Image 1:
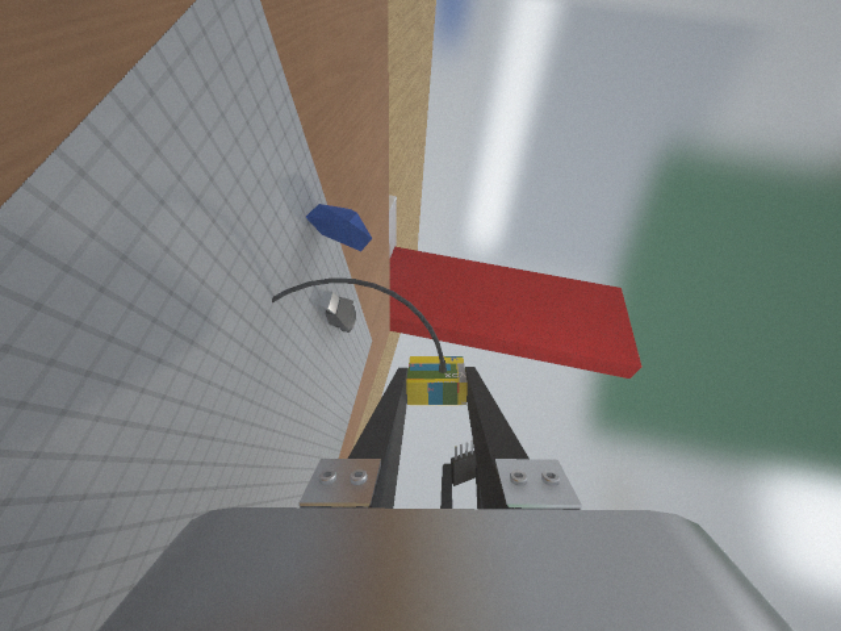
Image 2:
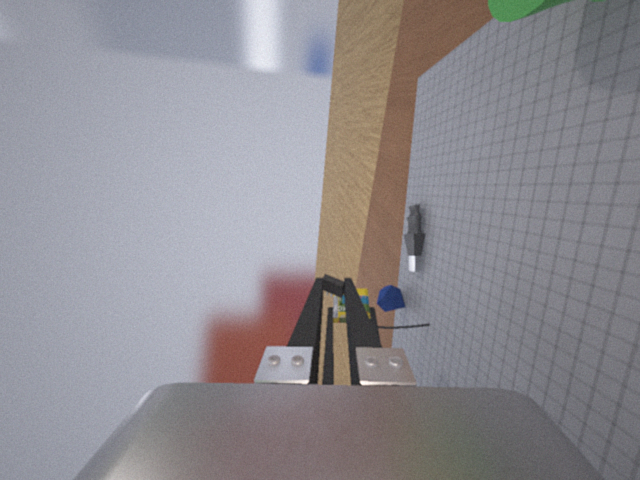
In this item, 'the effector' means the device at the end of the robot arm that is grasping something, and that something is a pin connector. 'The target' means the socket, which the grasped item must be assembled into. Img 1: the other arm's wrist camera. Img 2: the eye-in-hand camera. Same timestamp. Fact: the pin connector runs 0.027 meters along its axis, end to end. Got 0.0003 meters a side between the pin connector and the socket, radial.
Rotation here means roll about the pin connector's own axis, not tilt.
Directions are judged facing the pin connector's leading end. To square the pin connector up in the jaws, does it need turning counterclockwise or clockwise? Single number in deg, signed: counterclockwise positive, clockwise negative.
-24
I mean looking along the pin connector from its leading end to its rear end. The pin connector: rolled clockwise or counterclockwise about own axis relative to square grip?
Counterclockwise
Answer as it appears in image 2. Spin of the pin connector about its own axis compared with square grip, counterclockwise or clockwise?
Clockwise
